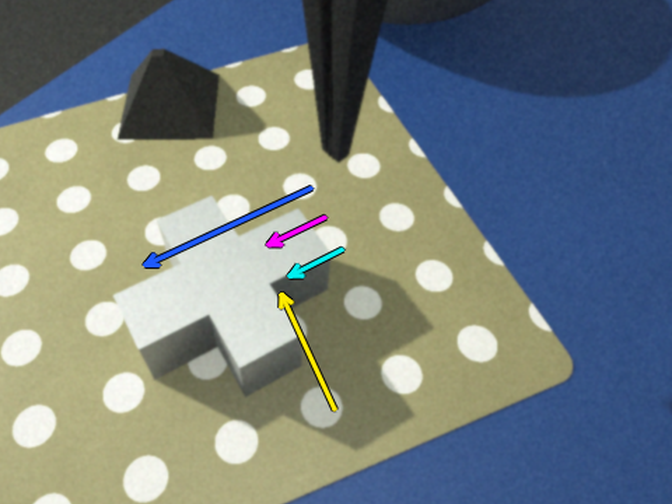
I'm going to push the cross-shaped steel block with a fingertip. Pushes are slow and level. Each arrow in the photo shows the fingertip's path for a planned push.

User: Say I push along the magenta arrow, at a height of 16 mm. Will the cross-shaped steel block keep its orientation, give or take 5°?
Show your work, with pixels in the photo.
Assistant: The push goes from (324, 217) to (268, 244).
In the photo, it goes mostly left.
The center of mass is at (227, 292).
The push's line passes above the center of mass.
Pushing left, above the center of mass, turns it counterclockwise.
Answer: No.
